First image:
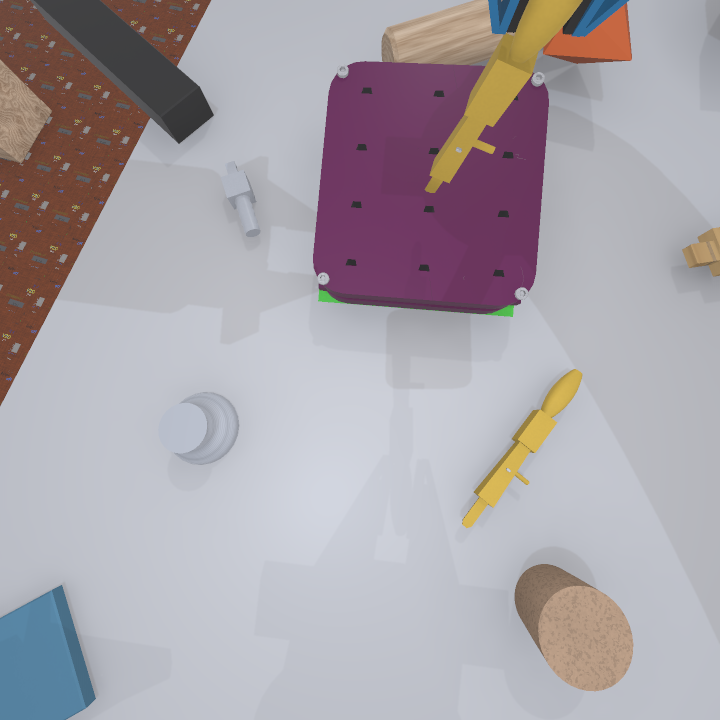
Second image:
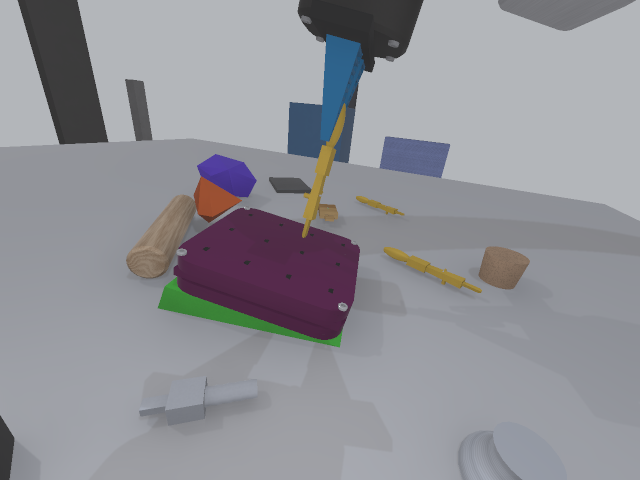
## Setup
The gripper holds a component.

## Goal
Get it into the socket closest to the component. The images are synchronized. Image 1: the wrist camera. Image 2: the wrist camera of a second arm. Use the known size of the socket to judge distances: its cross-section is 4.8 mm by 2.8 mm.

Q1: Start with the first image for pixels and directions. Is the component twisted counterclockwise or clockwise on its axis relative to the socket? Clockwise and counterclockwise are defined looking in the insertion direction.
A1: clockwise

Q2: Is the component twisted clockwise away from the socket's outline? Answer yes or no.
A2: Yes

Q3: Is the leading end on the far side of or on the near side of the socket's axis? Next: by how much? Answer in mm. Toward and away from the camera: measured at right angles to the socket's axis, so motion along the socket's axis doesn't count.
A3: 0.8 mm to the far side

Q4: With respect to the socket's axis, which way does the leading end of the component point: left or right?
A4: left
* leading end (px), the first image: (429, 190)
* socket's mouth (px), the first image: (429, 209)
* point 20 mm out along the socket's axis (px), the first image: (437, 182)
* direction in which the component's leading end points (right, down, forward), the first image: [-0.14, 0.02, 0.99]
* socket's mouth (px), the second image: (301, 252)
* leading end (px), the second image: (303, 237)
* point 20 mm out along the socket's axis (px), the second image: (309, 225)
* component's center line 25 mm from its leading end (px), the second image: (314, 199)
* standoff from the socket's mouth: 12.0 mm
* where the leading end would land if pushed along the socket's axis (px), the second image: (299, 253)
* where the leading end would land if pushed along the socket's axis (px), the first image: (424, 206)
